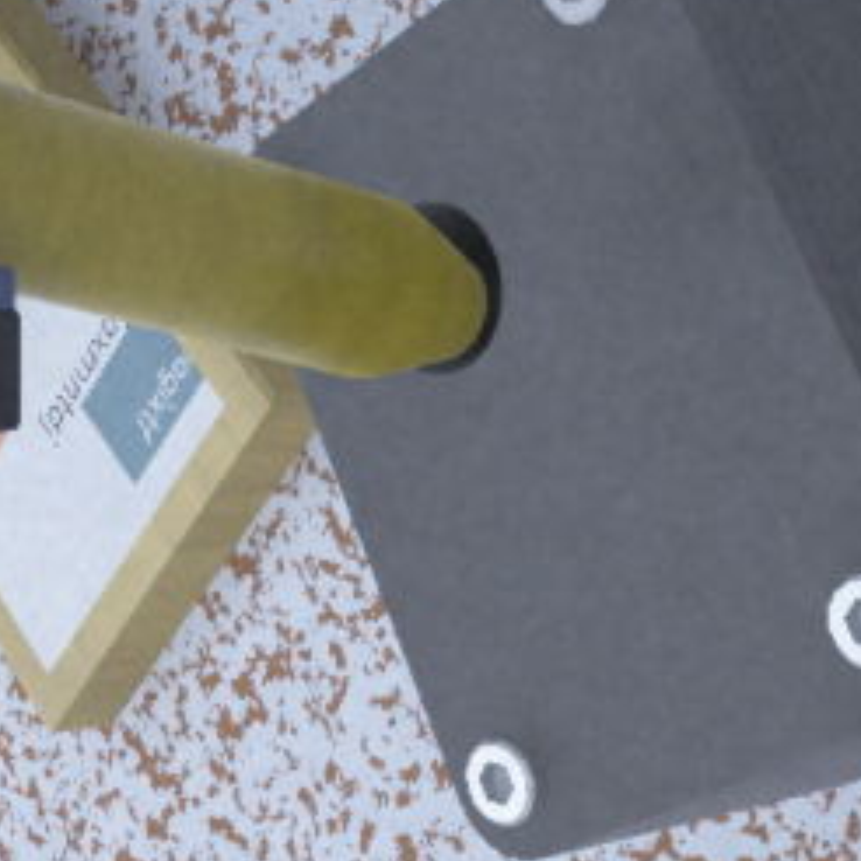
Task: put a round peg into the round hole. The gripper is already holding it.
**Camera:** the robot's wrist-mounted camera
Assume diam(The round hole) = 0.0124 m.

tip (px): x=443, y=307
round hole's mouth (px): x=434, y=287
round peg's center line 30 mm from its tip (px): x=100, y=214
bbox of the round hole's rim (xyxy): [370, 201, 502, 374]
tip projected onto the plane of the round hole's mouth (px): x=566, y=300
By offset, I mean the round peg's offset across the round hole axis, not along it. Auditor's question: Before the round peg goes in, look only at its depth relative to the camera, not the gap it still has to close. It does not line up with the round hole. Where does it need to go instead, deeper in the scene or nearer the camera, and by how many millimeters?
Deeper in the scene, 11.6 mm
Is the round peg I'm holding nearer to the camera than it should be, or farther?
It's nearer than it should be.
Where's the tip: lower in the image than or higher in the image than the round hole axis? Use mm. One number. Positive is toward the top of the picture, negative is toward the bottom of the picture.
-1.4
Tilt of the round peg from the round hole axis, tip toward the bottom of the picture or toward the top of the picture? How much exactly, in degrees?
down, 13°
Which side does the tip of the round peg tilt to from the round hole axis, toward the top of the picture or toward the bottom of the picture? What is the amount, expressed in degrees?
down, 13°
